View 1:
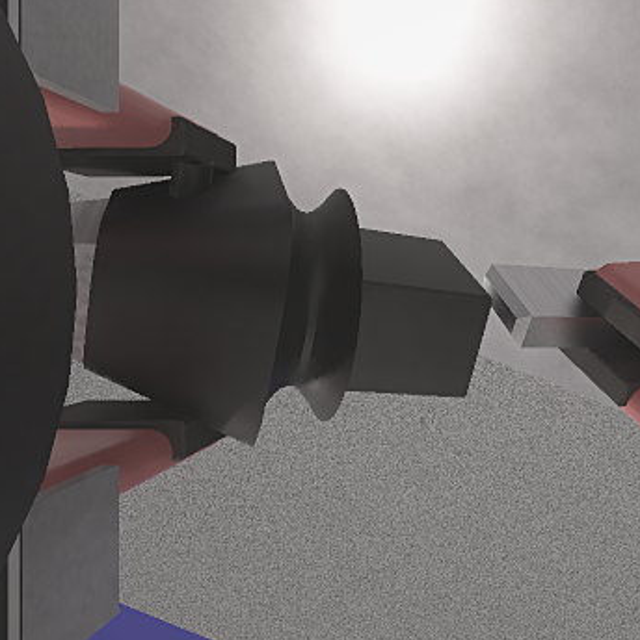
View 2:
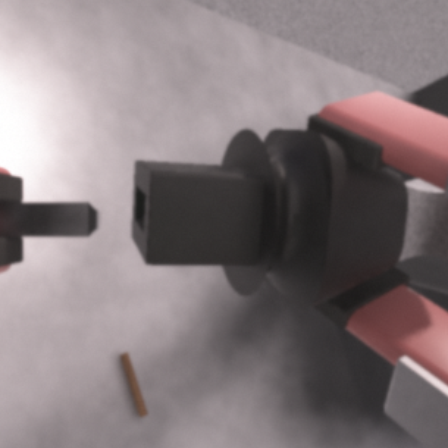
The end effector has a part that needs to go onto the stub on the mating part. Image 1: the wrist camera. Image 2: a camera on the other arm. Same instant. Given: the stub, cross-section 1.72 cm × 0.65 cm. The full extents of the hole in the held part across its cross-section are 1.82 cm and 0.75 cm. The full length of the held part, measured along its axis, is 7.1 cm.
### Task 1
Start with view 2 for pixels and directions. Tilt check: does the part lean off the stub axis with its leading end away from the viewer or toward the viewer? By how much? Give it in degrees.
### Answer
5.8° toward
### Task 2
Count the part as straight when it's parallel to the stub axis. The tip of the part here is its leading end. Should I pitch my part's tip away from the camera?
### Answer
Yes.
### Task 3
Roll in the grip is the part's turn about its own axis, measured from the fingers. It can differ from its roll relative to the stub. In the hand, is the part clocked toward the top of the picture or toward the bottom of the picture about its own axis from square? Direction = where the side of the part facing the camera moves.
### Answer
up
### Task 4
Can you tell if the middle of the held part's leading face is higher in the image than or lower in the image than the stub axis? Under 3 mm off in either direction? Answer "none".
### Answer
none
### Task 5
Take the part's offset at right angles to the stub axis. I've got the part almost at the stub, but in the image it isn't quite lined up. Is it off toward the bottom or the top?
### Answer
top
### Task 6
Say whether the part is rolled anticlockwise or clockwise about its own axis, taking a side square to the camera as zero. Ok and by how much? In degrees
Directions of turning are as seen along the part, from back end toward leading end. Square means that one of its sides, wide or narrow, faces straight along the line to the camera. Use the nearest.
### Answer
7.9° anticlockwise
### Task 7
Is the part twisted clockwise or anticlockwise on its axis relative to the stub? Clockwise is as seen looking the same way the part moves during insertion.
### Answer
anticlockwise
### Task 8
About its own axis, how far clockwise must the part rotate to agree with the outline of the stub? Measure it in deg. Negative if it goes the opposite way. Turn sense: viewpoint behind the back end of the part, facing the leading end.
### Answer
9.2
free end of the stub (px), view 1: (497, 304)
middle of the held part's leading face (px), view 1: (452, 313)
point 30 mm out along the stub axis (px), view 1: (328, 298)
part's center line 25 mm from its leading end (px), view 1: (304, 297)
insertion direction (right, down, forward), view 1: [0.87, 0.04, 0.48]
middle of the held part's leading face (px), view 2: (139, 207)
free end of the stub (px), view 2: (99, 219)
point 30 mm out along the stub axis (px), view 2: (246, 219)
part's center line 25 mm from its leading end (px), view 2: (256, 211)
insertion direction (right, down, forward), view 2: [-0.98, 0.00, -0.19]
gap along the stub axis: 8 mm
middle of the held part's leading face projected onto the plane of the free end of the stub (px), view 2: (99, 207)
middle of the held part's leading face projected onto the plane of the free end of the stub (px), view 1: (493, 314)
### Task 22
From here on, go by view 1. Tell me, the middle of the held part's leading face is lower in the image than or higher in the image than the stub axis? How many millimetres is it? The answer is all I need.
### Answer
2 mm lower
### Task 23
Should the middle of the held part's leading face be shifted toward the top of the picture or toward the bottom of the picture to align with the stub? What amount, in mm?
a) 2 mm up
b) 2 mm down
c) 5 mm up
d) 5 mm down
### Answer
a
